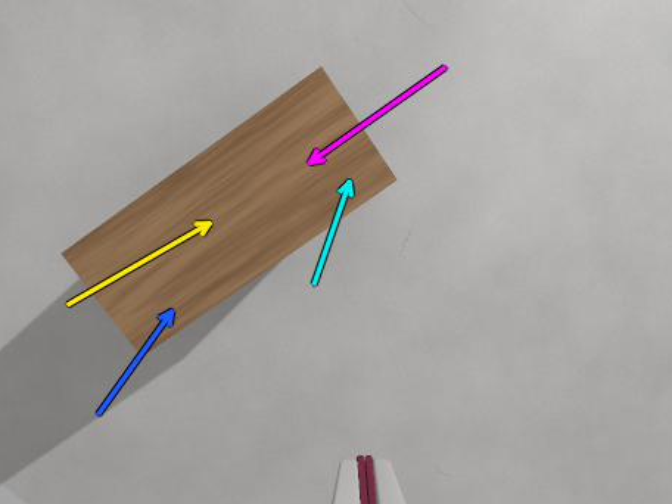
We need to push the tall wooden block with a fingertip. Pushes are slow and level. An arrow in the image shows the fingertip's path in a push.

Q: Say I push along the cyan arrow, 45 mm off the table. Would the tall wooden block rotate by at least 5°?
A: Yes
